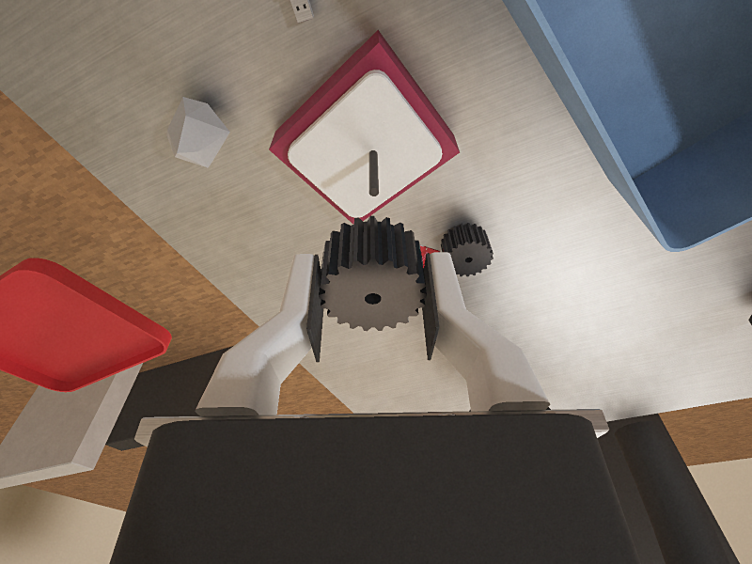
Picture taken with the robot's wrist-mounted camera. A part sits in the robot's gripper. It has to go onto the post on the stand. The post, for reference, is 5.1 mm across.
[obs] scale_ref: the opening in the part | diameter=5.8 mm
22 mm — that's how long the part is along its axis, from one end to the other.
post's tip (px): [374, 192]
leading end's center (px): [372, 255]
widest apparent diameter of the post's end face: 10 px
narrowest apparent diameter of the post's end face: 9 px
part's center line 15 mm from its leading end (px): [372, 284]
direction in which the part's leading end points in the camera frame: [-0.02, -0.73, 0.69]
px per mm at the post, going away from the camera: 1.7
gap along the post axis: 5.70 cm
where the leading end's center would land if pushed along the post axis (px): [371, 175]
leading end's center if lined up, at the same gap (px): [375, 272]

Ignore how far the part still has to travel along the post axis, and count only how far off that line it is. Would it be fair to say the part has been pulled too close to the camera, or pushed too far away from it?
pulled
